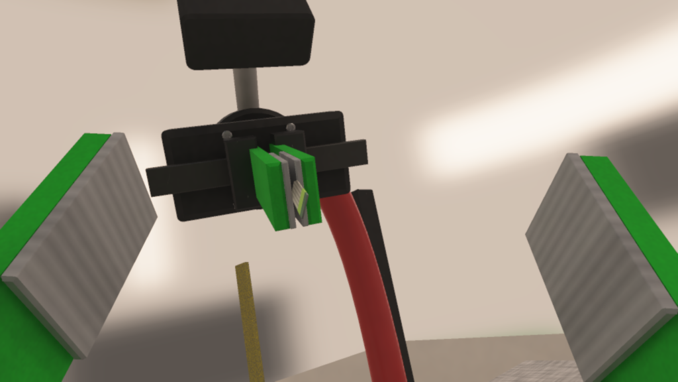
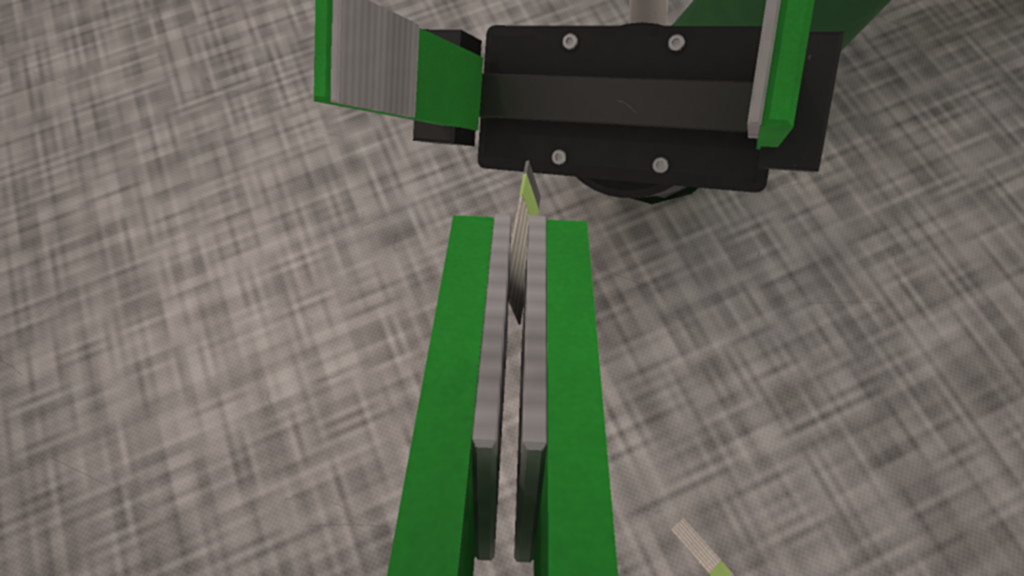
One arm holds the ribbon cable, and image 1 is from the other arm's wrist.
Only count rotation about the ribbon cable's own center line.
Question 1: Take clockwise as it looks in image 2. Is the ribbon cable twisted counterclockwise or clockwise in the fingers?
counterclockwise

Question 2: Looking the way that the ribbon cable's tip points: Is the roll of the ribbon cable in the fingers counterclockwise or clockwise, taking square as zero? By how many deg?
19° counterclockwise

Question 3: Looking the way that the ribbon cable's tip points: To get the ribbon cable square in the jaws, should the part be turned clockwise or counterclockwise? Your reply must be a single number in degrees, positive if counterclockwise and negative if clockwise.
-19

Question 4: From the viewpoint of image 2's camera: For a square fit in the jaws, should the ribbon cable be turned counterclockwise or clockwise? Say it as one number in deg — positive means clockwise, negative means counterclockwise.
+19

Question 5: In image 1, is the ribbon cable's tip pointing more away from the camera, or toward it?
toward
